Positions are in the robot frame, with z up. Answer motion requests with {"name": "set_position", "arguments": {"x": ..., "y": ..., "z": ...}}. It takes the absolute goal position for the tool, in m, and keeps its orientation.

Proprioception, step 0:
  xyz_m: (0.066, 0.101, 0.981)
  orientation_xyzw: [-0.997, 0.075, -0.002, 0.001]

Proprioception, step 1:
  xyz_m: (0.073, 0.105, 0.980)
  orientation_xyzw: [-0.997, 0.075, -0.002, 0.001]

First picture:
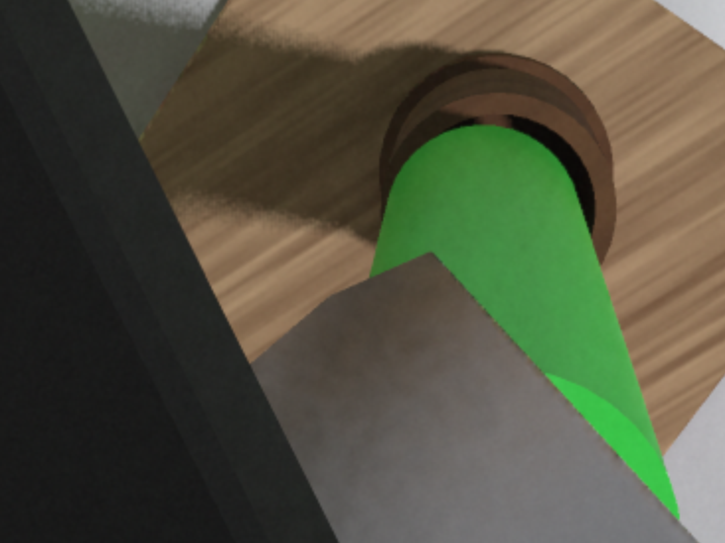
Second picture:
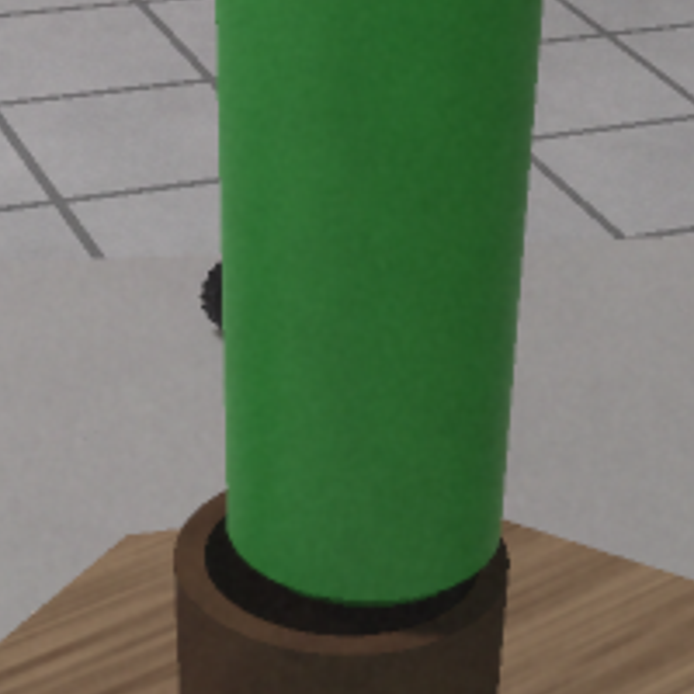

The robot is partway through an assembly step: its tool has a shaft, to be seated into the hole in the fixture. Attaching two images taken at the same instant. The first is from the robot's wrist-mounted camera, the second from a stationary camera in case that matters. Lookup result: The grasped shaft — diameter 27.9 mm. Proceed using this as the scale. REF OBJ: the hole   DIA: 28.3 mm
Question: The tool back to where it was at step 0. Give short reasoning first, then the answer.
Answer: Now at (0.073, 0.105, 0.980)
Move by (-0.007, -0.004, 0.001)
x: 0.073 - 0.007 = 0.066
y: 0.105 - 0.004 = 0.101
z: 0.980 + 0.001 = 0.981
Answer: {"name": "set_position", "arguments": {"x": 0.066, "y": 0.101, "z": 0.981}}
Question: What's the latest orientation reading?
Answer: [-0.997, 0.075, -0.002, 0.001]
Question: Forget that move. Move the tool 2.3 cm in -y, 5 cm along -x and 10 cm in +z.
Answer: {"name": "set_position", "arguments": {"x": 0.023, "y": 0.082, "z": 1.080}}
